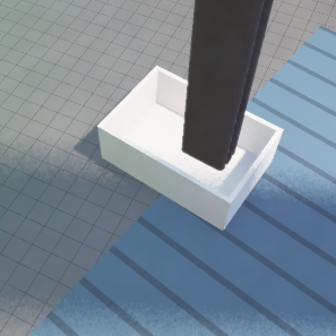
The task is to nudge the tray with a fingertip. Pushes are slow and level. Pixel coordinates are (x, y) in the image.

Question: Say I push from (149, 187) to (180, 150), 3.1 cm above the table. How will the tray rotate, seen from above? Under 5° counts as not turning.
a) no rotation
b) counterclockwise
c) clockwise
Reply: a
